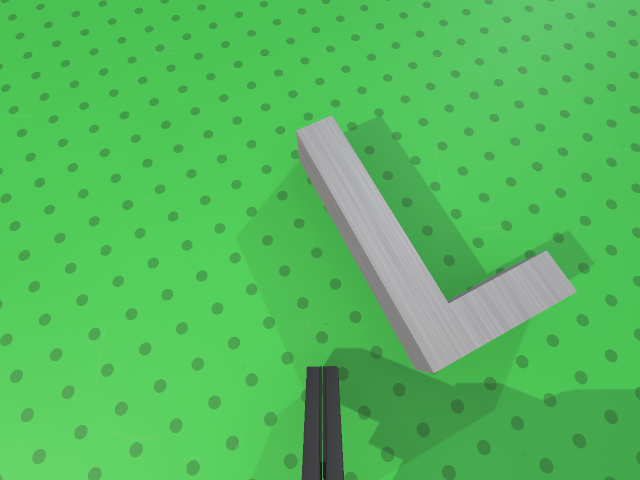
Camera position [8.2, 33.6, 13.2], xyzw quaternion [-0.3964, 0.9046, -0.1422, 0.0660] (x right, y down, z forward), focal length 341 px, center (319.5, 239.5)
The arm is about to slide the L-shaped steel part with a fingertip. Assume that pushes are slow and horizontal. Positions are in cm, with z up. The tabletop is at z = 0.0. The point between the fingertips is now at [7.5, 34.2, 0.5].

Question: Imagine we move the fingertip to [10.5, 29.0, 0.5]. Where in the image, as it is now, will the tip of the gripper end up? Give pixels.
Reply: [366, 226]

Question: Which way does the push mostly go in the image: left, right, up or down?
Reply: up

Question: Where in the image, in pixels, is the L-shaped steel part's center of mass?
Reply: [406, 255]

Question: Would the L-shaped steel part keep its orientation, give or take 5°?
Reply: No
